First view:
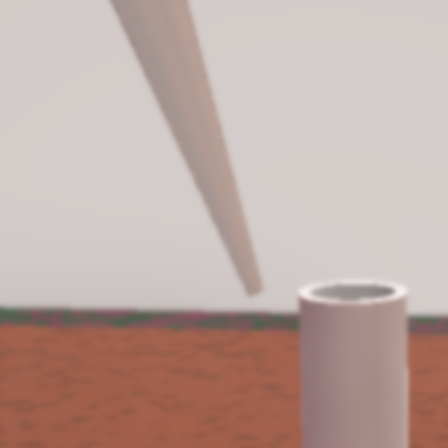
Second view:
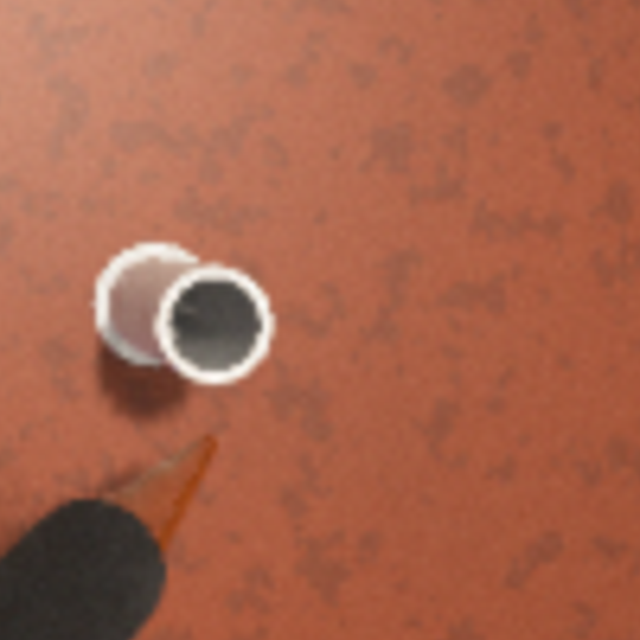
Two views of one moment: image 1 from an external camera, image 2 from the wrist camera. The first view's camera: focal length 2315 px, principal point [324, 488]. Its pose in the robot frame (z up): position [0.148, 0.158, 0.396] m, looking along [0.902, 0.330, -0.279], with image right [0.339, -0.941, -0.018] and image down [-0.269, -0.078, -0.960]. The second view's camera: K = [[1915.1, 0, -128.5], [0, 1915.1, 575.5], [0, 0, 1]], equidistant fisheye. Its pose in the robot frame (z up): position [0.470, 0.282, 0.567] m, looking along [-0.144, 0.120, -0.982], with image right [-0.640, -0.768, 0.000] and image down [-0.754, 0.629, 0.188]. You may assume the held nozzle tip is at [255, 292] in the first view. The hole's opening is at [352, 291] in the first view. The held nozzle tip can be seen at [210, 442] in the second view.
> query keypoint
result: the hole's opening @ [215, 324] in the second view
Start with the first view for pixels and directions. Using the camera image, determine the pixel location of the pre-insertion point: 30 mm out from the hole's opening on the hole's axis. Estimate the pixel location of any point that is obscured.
[349, 62]

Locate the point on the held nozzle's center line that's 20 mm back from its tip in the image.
[203, 147]

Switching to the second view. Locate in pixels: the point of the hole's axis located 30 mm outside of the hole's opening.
[264, 341]

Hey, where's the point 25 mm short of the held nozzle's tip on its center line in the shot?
[159, 498]

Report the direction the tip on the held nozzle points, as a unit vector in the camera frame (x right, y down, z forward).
[0.39, -0.31, 0.87]

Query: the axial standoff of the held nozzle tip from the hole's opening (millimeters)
1.5

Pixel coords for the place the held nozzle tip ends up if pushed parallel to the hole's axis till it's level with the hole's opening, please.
[208, 440]

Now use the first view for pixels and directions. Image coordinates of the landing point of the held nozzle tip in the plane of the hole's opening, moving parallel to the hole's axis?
[256, 303]

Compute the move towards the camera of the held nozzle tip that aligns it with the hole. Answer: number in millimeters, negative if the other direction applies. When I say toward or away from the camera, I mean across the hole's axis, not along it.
-6.6

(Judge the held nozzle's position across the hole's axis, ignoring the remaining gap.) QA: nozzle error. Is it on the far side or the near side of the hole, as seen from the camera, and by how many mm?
Near side, 6.6 mm

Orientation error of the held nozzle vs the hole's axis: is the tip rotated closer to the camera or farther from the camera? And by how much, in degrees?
16° closer

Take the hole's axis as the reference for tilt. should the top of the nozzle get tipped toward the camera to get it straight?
yes

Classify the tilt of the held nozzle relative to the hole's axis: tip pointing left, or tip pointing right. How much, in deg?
19° right

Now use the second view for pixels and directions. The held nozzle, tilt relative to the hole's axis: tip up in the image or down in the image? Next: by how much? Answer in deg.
8° up

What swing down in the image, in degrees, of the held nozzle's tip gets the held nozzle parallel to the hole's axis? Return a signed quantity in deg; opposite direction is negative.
+8

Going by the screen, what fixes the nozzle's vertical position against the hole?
Bring it higher

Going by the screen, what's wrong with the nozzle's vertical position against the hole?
It's low
